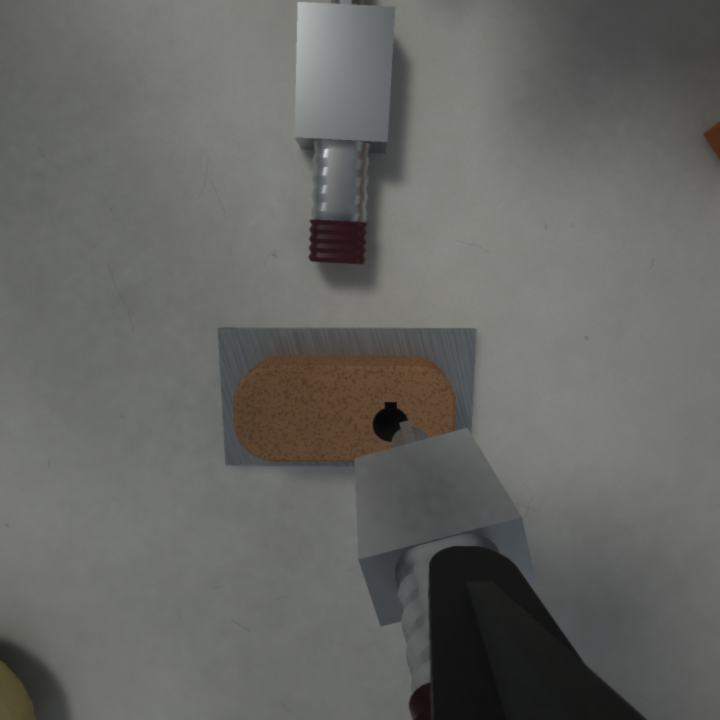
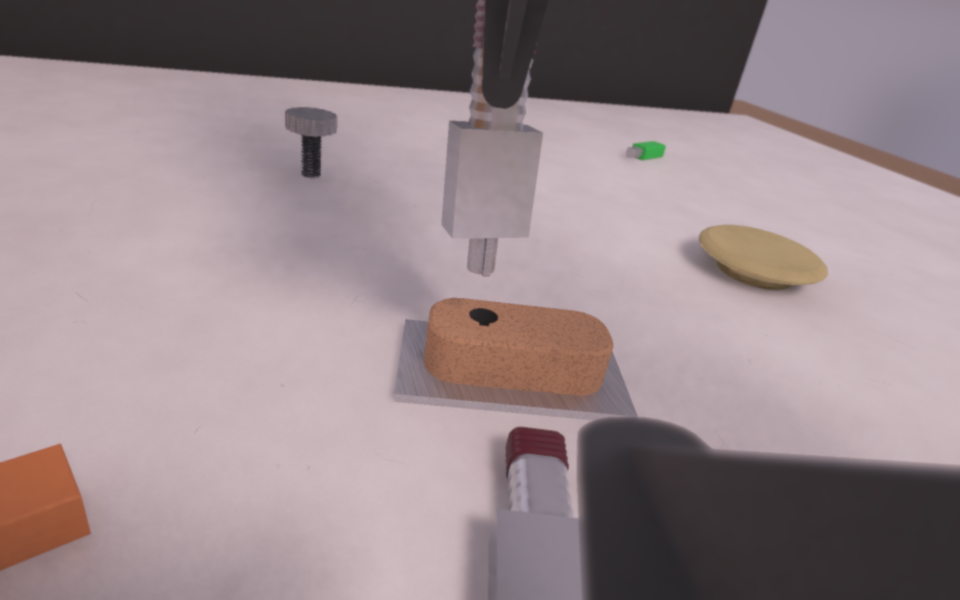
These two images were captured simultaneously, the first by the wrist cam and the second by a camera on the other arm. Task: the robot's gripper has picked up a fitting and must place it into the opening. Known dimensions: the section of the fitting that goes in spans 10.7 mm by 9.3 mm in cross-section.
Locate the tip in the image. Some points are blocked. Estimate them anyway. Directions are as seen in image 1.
[409, 442]
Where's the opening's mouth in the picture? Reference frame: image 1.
[390, 424]
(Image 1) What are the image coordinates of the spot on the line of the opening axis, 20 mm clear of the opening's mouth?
[394, 451]
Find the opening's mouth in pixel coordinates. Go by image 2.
[483, 315]
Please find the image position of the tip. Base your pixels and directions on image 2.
[480, 269]
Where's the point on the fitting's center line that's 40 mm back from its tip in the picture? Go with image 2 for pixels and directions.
[493, 146]
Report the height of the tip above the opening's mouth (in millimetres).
18.4 mm
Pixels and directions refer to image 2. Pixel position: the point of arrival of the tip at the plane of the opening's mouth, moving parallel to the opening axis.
[472, 316]
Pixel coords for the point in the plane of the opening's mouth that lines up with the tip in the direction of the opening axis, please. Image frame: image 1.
[404, 419]
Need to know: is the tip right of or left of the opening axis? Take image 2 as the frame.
Left
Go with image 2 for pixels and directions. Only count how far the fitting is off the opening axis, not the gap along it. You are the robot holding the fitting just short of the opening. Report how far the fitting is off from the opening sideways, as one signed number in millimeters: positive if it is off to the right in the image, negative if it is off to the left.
-3.7 mm
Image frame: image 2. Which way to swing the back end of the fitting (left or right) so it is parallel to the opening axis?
Right
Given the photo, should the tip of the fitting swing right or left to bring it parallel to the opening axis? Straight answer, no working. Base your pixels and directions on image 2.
Left
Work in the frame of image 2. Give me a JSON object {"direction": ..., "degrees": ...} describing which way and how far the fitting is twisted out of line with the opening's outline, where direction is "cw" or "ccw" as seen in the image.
{"direction": "ccw", "degrees": 16}
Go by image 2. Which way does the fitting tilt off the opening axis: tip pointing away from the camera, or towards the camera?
Towards
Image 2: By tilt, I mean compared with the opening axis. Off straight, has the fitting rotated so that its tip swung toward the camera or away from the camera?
Toward the camera
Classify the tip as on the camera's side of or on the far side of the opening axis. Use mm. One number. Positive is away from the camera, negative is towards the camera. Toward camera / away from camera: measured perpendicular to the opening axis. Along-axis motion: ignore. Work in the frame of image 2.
-2.0
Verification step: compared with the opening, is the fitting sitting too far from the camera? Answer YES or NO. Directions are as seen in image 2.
NO
